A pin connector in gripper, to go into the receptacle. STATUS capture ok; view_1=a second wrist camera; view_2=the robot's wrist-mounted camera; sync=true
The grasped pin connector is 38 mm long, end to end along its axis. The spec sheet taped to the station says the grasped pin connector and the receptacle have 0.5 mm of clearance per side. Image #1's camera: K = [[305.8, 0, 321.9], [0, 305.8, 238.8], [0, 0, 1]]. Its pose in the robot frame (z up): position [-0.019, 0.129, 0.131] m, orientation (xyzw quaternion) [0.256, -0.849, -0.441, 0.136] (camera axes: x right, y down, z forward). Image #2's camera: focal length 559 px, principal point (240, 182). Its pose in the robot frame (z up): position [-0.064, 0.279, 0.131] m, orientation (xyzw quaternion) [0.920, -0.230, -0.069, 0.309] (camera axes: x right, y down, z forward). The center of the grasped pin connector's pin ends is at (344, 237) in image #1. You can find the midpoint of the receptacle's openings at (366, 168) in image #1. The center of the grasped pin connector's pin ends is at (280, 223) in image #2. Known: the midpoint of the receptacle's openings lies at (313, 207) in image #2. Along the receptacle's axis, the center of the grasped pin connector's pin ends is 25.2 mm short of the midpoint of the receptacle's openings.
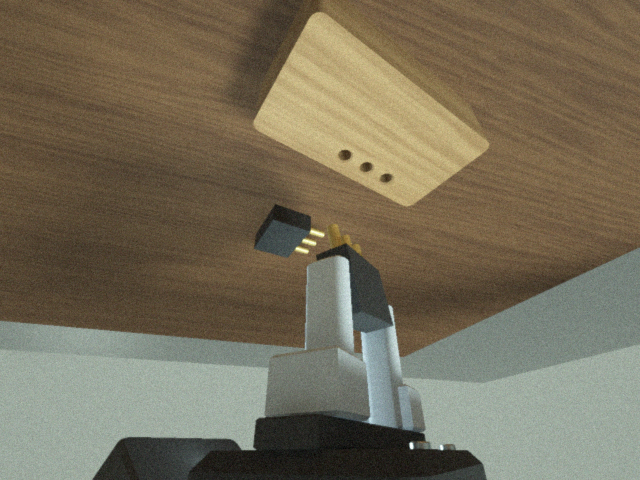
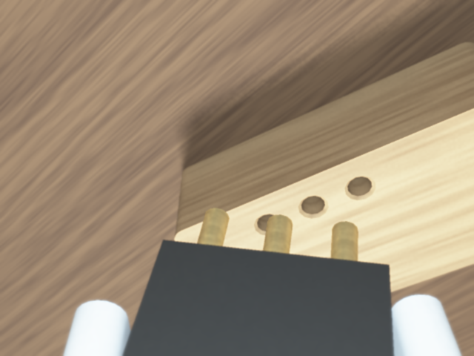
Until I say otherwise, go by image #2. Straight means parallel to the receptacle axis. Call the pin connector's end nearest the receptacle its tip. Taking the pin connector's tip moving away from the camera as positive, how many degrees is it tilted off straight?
-3°
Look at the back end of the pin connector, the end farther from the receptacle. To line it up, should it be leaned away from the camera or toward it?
Toward it
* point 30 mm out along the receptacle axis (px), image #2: (331, 303)
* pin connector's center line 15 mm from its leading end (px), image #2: (270, 287)
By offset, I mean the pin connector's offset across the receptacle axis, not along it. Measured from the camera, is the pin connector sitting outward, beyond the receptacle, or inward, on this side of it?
Inward
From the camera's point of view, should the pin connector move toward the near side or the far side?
Toward the far side.
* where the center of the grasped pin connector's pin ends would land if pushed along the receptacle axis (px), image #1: (342, 195)
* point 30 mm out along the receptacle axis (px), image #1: (373, 221)
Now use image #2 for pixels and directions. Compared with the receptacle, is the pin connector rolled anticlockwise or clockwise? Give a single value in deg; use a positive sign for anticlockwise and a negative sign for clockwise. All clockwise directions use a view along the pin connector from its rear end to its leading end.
-27
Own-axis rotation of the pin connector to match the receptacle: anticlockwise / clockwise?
anticlockwise
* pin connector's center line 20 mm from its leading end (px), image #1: (354, 279)
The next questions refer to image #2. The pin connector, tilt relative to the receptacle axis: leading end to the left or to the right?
right
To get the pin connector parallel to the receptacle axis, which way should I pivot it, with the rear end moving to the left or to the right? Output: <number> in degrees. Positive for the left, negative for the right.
-11
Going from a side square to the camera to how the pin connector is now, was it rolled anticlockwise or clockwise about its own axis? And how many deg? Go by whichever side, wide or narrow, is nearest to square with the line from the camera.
4° anticlockwise
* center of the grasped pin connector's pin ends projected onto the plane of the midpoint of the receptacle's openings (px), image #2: (271, 148)
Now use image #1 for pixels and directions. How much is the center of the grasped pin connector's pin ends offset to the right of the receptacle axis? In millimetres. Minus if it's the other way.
-12.3
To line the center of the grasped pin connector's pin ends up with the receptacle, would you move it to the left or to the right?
right
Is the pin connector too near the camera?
No
